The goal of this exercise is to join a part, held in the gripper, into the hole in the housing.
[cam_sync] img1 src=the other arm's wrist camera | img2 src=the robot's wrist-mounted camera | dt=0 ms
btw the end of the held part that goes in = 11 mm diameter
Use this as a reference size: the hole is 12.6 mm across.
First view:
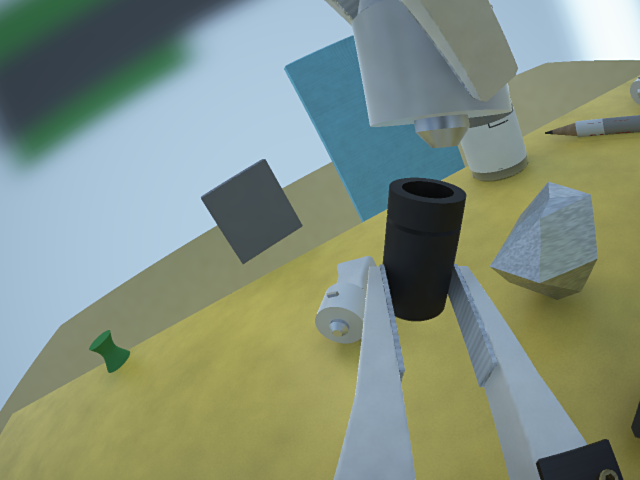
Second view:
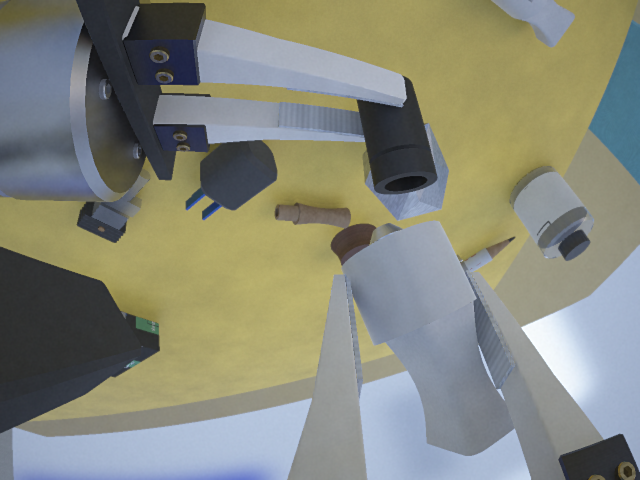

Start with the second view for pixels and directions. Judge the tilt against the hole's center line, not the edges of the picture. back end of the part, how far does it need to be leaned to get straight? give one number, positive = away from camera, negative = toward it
+3°
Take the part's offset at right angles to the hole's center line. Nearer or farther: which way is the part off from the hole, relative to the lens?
Nearer
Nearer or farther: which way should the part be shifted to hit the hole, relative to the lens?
Farther
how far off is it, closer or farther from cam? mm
closer, 5 mm
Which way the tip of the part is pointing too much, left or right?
It points too much to the left.
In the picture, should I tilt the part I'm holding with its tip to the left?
No
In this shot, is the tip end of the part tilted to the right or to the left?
It's tilted to the left.
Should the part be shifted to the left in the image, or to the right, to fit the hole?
It should be shifted to the right.
